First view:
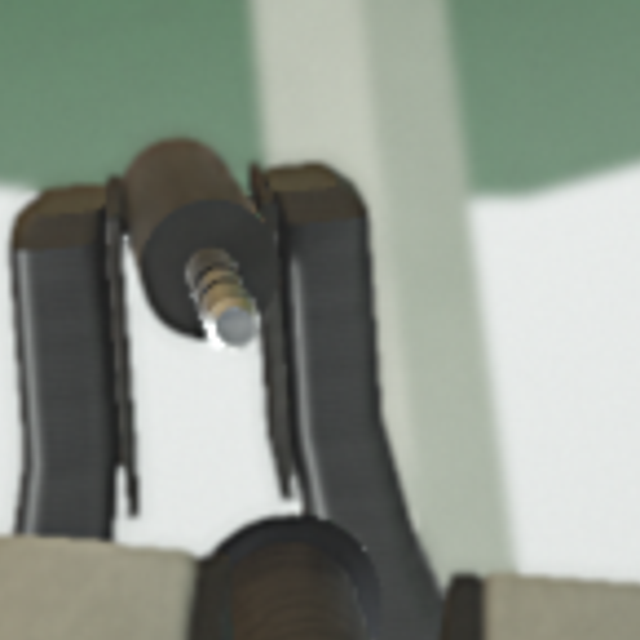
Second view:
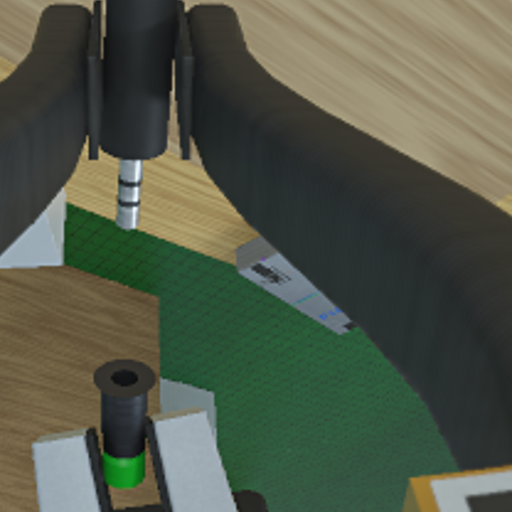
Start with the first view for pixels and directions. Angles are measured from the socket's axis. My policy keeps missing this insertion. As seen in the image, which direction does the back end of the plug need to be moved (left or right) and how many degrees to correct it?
Right, 3 degrees
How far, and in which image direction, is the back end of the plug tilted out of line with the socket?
3° to the left
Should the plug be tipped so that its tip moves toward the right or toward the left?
Its tip should move toward the left.
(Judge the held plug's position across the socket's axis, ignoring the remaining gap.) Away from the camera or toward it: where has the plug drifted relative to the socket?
Toward it
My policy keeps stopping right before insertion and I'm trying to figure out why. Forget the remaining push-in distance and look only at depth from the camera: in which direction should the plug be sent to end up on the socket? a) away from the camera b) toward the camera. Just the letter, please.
a
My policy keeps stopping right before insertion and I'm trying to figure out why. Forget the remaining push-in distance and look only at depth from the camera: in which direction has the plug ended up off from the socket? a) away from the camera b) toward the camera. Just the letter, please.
b
